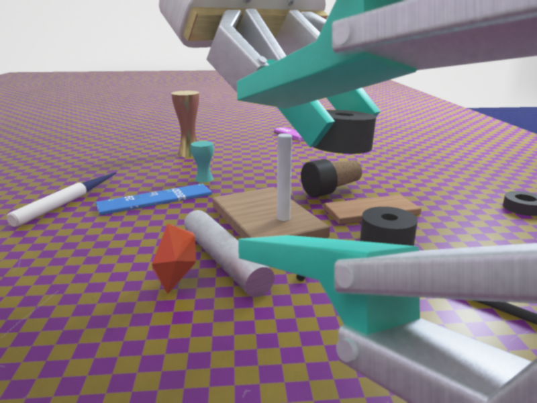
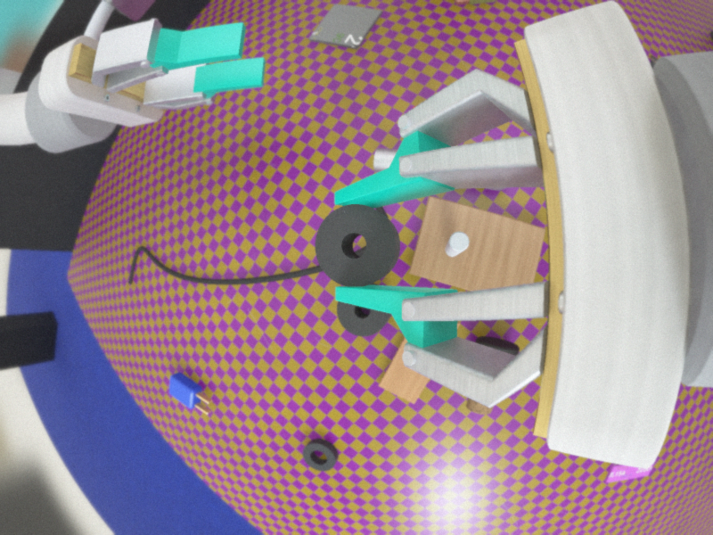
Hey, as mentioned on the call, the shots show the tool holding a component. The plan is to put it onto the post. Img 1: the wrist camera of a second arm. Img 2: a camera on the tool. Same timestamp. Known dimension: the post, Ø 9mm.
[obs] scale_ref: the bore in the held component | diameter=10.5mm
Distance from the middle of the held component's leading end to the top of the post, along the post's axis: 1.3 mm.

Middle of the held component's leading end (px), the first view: (340, 146)
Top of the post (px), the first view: (284, 135)
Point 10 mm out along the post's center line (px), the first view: (284, 119)
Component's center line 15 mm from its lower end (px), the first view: (343, 119)
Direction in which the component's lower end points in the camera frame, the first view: [-0.05, 0.94, 0.34]
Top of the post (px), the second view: (459, 241)
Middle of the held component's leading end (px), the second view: (363, 246)
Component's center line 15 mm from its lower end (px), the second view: (355, 245)
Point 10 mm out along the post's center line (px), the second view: (461, 239)
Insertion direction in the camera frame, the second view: [0.25, 0.01, 0.97]
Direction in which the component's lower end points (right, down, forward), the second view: [0.25, -0.06, 0.97]
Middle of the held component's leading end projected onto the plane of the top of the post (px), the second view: (364, 246)
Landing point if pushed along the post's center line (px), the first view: (340, 148)
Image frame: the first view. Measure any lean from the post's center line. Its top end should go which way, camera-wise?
Toward the camera.
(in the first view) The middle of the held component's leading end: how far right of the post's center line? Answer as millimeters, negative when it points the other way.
33.1
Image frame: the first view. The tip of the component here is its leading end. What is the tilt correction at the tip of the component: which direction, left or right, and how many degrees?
Right, 3°
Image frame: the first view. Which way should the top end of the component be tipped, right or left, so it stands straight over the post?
It should be tipped left.
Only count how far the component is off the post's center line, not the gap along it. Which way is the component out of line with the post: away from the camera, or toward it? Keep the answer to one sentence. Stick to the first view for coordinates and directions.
It is out of line toward the camera.
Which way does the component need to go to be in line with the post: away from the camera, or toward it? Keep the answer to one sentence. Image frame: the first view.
It needs to go away from the camera.
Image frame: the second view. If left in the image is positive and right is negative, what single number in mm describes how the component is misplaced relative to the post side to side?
+43.6 mm
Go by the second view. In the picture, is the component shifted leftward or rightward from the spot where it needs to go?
It's shifted leftward.
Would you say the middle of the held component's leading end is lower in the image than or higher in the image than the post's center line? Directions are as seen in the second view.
Lower
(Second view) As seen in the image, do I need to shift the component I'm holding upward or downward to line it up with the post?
upward
